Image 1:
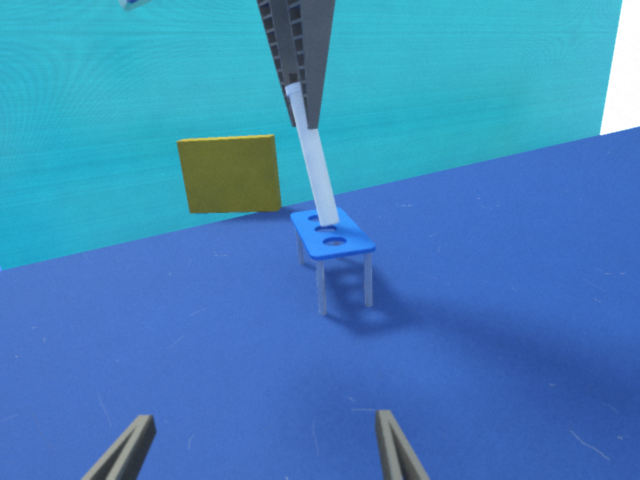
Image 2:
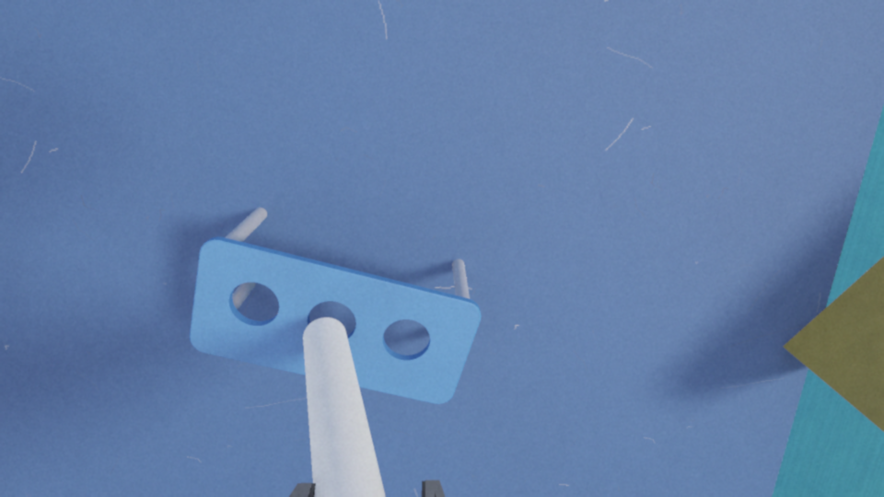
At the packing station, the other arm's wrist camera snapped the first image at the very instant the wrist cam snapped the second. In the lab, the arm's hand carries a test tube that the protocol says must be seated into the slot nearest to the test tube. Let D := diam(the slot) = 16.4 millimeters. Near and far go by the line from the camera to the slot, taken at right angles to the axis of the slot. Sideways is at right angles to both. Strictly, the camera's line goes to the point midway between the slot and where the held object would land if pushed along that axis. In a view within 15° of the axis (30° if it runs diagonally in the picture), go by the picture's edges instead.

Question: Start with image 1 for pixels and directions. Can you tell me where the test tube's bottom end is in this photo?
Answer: (330, 224)

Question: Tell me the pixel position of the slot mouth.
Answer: (325, 228)

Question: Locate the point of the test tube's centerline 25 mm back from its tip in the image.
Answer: (322, 190)

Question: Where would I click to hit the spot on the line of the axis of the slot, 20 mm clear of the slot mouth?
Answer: (323, 202)

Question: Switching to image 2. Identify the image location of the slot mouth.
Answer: (331, 322)

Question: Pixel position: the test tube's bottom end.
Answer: (324, 335)

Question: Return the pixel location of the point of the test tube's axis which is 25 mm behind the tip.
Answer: (330, 375)

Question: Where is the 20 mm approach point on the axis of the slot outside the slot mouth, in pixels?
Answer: (319, 356)

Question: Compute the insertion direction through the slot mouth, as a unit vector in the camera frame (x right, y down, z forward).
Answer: [-0.02, -0.37, 0.93]

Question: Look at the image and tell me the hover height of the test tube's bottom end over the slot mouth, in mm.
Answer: 3.2 mm

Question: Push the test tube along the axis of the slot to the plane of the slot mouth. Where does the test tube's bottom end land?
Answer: (326, 330)

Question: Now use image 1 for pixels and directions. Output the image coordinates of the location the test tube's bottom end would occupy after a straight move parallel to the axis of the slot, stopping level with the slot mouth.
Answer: (330, 228)

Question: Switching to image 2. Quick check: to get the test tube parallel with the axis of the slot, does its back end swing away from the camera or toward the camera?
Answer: away

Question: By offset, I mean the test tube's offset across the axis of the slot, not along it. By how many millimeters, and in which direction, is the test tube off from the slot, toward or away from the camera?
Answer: 3.5 mm away from the camera

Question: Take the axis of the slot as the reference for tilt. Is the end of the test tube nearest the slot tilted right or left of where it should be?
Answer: left

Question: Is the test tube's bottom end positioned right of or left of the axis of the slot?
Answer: left

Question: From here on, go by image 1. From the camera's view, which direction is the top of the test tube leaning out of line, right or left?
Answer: Left

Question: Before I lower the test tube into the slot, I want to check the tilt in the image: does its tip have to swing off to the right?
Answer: No

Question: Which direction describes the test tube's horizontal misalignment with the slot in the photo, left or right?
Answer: Right

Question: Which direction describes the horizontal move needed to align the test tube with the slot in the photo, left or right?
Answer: Left
